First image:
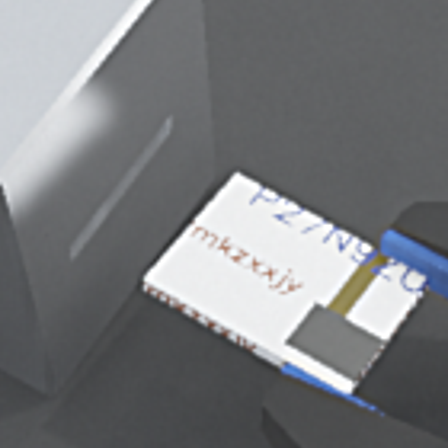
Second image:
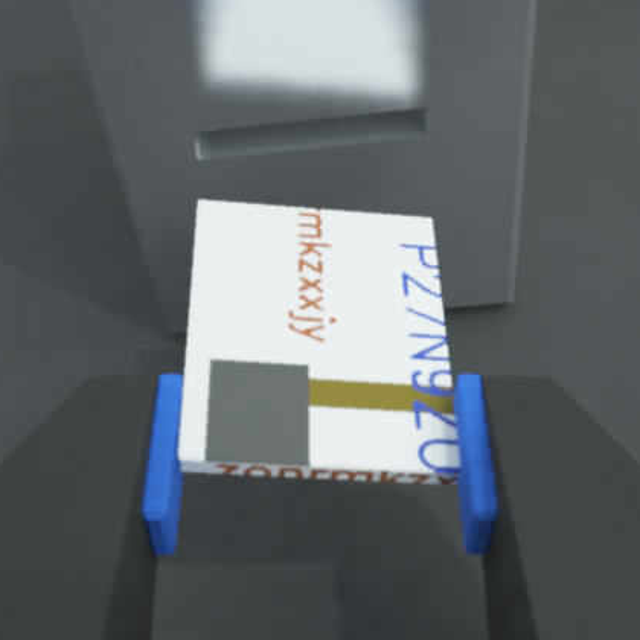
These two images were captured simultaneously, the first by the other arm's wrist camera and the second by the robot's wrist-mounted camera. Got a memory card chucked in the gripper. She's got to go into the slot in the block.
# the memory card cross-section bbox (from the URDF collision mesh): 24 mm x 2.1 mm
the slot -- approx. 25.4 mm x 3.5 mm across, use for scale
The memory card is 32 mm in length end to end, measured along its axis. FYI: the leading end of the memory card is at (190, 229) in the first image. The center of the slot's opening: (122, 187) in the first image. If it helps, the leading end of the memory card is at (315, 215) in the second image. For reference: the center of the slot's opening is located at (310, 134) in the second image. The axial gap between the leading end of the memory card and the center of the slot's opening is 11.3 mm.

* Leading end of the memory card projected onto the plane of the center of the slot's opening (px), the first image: (123, 194)
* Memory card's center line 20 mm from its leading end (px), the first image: (312, 297)
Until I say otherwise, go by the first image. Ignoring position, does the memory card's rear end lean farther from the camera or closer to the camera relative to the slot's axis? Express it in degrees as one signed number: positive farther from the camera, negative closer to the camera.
2.0
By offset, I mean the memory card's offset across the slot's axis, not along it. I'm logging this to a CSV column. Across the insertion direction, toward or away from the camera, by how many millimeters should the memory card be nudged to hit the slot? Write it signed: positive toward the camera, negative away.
1.8
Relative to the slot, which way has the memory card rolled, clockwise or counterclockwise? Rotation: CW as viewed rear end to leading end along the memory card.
Clockwise
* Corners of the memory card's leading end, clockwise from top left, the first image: (236, 173), (234, 183), (142, 288), (143, 278)
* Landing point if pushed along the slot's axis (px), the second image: (313, 149)
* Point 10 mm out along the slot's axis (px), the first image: (181, 218)
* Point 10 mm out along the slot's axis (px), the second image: (312, 192)
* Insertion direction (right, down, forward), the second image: [-0.02, -0.80, 0.59]
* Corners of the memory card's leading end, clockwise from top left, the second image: (198, 198), (431, 217), (427, 232), (198, 214)
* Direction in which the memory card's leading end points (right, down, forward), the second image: [-0.02, -0.83, 0.56]
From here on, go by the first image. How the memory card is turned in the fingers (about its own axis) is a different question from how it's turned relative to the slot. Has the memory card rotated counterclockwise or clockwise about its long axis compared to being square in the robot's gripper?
Clockwise
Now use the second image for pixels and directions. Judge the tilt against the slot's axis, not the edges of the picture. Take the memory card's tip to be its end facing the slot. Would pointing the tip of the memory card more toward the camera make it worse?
Yes
